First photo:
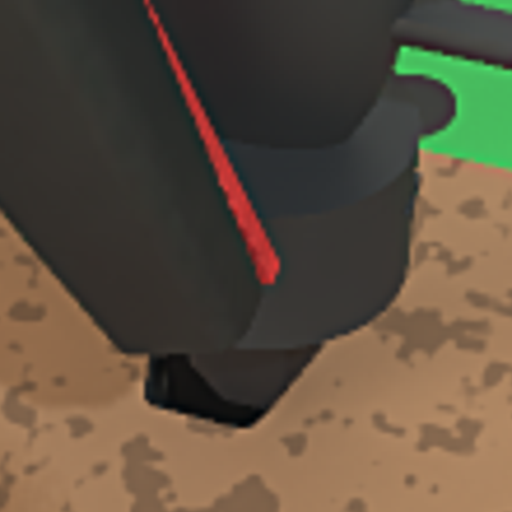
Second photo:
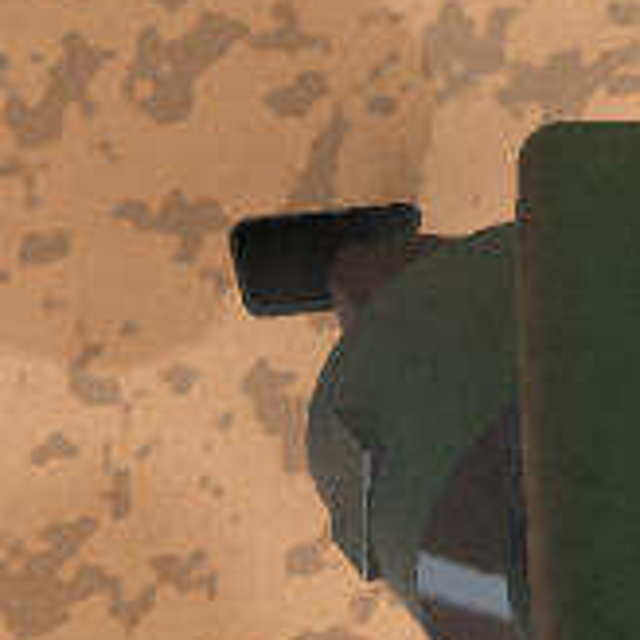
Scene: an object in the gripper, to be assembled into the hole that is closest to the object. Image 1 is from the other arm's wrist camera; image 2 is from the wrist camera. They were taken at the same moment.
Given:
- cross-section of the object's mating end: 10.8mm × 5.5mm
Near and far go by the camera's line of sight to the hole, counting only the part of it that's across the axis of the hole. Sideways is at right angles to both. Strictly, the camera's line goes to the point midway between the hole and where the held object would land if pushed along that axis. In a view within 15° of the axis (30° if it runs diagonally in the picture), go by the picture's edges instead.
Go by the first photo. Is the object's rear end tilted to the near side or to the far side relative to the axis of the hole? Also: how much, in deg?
Far side, 1°
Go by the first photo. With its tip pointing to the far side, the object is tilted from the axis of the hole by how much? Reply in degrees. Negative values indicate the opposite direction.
-1
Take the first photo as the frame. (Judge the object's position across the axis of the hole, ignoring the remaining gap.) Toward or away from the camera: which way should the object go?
Away from the camera
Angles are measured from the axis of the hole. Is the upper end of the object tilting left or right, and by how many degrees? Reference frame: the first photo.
Right, 5 degrees
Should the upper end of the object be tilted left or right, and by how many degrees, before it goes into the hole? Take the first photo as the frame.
Left, 5 degrees
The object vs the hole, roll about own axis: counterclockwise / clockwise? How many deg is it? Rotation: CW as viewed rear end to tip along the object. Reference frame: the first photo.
Counterclockwise, 3°
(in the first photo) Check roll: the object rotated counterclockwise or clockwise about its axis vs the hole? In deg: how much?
Counterclockwise, 3°
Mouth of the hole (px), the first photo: [211, 385]
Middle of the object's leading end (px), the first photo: [248, 392]
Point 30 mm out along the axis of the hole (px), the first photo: [169, 108]
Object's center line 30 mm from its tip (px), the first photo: [247, 103]
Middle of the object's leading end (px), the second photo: [375, 260]
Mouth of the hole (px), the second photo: [323, 261]
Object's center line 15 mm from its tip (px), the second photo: [495, 377]
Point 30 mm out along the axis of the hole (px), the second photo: [543, 565]
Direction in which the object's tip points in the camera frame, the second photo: [-0.39, -0.30, 0.87]
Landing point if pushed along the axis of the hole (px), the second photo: [373, 257]
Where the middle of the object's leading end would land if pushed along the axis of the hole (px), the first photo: [249, 395]
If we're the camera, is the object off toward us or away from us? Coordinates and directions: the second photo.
away from us
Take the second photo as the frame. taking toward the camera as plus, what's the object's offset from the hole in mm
-2.0 mm
